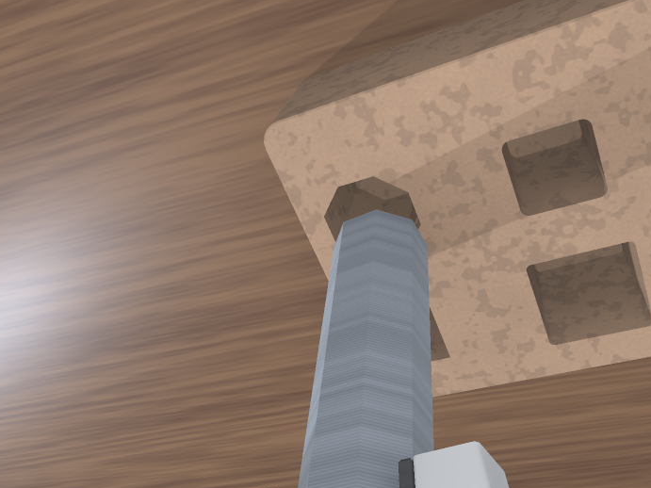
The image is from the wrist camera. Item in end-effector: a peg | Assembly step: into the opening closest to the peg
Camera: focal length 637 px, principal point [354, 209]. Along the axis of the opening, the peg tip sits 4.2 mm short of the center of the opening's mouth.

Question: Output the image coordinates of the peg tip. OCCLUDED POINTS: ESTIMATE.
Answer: [380, 245]
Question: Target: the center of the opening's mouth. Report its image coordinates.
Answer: [371, 220]
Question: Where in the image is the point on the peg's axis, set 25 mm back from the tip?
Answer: [375, 326]
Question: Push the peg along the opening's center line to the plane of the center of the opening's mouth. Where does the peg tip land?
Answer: [382, 236]
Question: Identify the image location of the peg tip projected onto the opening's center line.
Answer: [369, 229]
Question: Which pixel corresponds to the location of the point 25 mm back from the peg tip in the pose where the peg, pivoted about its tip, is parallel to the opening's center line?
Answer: [366, 311]
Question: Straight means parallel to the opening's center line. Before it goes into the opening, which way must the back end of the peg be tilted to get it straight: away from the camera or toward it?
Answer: The back end must be tilted 8° toward the camera.
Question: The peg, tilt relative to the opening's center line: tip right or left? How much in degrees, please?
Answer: 6 degrees left
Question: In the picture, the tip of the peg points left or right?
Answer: left
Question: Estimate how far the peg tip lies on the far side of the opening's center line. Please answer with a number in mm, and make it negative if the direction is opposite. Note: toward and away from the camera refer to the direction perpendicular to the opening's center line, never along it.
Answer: 4
